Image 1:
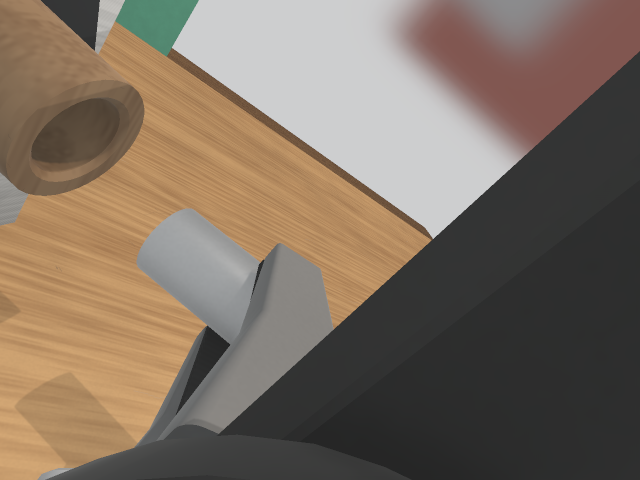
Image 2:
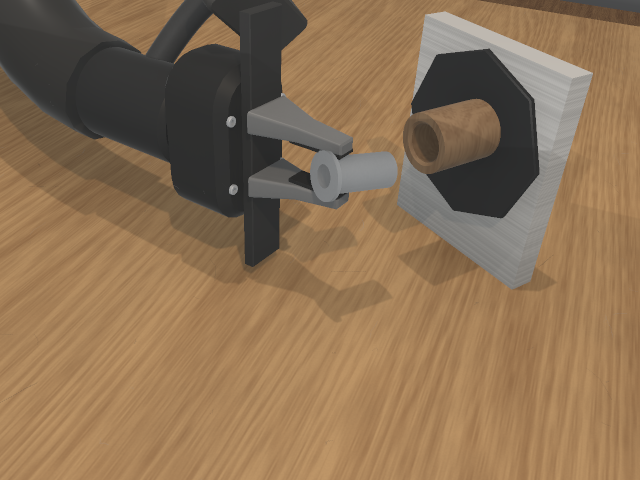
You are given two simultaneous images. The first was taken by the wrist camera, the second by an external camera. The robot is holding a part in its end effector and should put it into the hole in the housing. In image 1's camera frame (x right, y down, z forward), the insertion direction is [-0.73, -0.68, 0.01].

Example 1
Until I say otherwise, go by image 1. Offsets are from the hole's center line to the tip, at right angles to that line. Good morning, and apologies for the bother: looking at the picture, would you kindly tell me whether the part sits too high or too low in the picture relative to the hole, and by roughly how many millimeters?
Too low, by 2.7 mm
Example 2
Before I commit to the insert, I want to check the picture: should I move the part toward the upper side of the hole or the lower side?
Move it toward the upper side in the picture.
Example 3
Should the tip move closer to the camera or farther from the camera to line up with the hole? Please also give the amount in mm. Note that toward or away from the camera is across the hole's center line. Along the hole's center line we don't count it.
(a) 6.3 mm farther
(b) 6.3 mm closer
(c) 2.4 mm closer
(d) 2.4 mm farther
b
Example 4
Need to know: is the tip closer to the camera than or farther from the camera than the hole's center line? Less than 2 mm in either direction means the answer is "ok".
farther
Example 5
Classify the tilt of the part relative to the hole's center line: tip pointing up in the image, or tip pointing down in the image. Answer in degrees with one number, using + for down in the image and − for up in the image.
4
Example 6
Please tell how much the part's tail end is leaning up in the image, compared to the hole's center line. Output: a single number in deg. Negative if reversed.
4
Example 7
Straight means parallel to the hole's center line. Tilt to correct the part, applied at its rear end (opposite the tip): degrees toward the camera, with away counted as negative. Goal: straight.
-7°
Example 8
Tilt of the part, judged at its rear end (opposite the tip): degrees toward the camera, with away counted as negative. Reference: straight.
7°
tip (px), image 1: (168, 239)
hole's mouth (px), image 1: (84, 141)
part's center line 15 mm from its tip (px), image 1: (221, 282)
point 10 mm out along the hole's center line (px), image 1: (120, 175)
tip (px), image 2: (386, 169)
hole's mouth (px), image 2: (423, 143)
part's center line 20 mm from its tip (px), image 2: (350, 173)
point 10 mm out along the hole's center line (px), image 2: (406, 148)
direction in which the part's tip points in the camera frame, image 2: [0.85, -0.14, 0.52]
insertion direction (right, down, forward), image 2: [0.83, -0.28, 0.49]
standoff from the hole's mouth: 24.4 mm
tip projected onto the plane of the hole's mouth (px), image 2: (426, 157)
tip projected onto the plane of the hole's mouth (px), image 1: (86, 162)
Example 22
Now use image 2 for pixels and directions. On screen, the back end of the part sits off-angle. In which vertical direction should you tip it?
Down
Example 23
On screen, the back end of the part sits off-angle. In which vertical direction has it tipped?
Up
